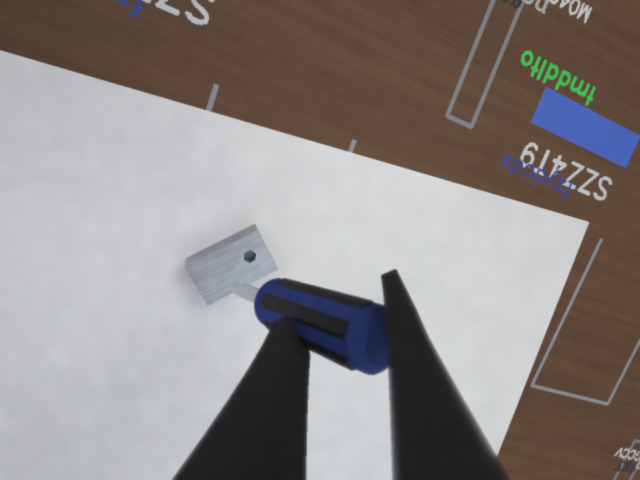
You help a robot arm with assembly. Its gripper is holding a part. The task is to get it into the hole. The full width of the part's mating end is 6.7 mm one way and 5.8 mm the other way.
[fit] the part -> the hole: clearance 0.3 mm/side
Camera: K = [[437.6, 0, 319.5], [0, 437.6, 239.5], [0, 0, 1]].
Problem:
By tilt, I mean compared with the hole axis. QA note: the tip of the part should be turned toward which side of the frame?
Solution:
Right
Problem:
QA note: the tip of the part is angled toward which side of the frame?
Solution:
Left
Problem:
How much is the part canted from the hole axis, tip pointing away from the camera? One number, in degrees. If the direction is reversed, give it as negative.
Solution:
6
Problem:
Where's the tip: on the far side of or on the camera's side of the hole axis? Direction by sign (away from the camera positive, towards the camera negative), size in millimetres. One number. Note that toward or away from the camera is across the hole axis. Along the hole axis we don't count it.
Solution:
1.8
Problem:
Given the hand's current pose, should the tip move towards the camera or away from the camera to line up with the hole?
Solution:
Towards
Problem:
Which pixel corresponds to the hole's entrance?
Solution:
(249, 256)
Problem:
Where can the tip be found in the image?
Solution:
(235, 287)
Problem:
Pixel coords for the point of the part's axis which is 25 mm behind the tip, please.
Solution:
(258, 296)
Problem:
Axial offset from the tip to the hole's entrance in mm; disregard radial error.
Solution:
37.6 mm
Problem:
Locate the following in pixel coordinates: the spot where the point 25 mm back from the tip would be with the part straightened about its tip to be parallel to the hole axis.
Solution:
(238, 308)
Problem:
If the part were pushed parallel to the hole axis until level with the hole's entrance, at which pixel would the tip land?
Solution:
(231, 264)
